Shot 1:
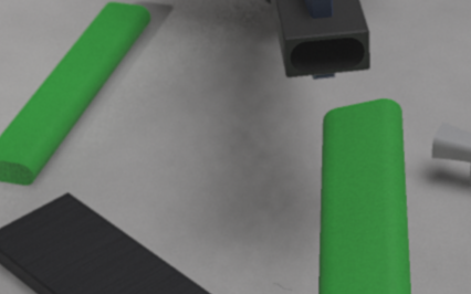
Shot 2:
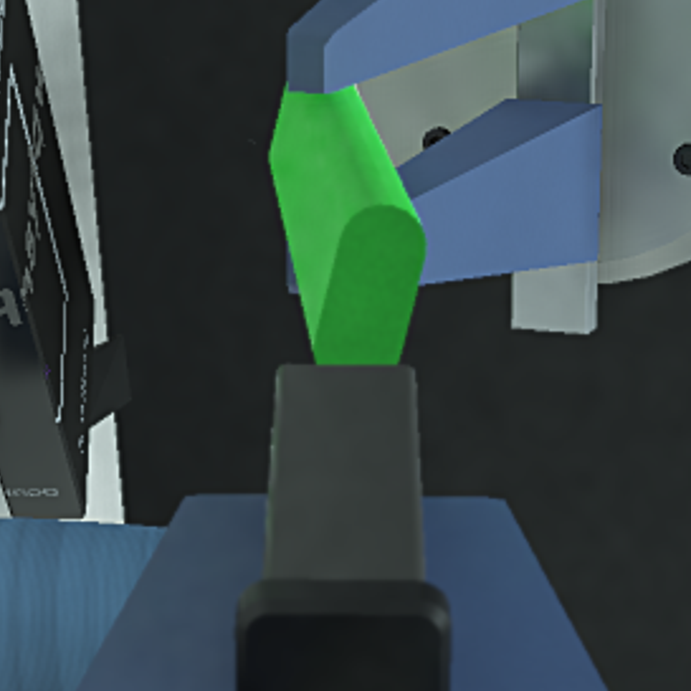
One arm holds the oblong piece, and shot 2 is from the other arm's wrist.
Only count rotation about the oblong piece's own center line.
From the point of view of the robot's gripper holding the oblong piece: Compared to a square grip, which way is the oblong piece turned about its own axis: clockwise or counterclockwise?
Counterclockwise
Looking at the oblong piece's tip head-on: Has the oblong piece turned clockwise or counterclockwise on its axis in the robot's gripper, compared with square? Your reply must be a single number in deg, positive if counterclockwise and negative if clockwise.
-14
